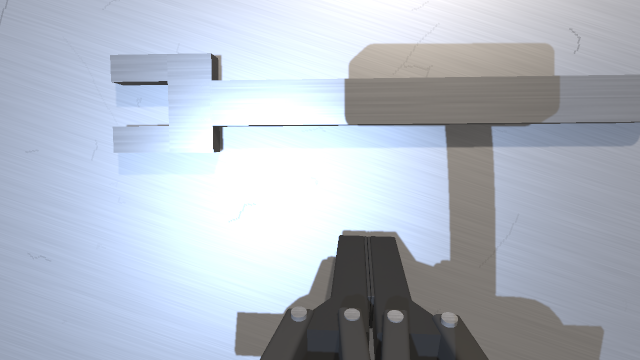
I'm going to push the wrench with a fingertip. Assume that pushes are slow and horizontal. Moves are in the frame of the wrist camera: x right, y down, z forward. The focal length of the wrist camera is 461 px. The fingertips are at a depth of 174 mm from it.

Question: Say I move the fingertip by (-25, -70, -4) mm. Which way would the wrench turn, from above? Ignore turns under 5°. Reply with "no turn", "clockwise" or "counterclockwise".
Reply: clockwise
